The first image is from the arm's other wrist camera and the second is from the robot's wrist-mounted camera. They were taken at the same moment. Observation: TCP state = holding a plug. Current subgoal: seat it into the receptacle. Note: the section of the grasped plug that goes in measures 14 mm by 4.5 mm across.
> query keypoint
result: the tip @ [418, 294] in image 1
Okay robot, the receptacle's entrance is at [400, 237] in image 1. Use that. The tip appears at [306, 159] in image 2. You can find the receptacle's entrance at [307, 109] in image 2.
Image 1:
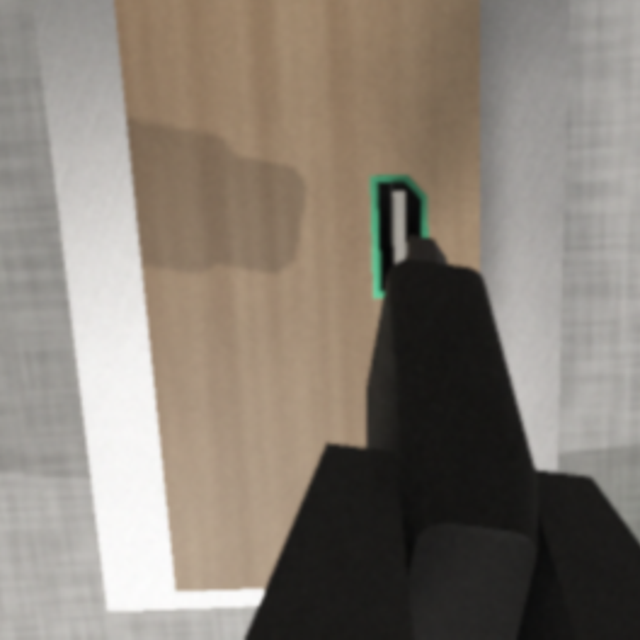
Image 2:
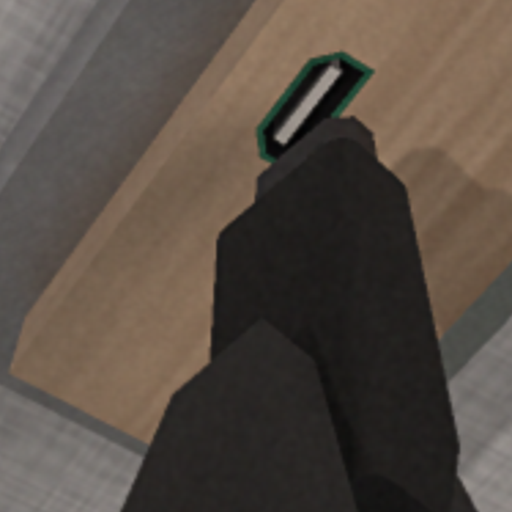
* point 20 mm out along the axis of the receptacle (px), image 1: [410, 324]
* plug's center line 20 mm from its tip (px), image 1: [432, 403]
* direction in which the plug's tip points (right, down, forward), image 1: [0.00, -0.26, 0.96]
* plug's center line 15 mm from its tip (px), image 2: [313, 256]
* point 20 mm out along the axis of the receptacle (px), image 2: [315, 218]
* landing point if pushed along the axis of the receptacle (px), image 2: [302, 97]
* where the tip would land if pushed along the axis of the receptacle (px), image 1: [411, 243]
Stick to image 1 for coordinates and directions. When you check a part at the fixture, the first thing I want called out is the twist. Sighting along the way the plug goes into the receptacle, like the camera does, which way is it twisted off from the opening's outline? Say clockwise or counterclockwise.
clockwise
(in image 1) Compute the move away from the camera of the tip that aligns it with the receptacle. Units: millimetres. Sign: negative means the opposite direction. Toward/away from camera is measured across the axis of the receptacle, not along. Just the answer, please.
-1.0
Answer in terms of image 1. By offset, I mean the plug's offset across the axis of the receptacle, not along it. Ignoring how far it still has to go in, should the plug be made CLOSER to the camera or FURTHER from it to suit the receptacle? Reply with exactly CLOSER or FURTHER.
CLOSER
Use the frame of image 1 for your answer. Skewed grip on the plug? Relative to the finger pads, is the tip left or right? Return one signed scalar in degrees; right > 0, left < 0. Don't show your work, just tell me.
+1
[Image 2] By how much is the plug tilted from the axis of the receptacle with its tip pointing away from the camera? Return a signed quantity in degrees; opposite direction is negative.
-1
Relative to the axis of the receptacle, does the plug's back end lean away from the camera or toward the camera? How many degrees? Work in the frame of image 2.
1 degree away
